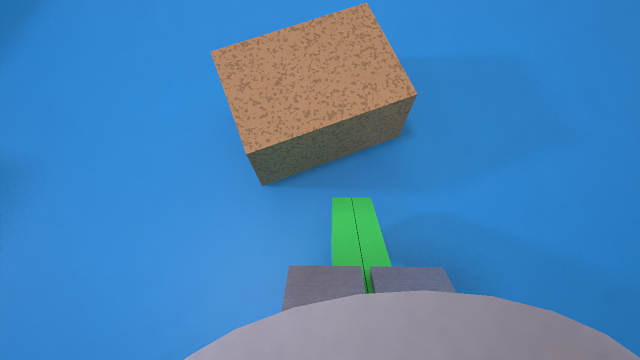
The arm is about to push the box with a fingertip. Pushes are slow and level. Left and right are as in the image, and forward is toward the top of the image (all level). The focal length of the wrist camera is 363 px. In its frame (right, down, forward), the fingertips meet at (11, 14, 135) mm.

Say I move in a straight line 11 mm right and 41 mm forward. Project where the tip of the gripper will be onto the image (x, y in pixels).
(373, 119)

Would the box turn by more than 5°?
Yes.
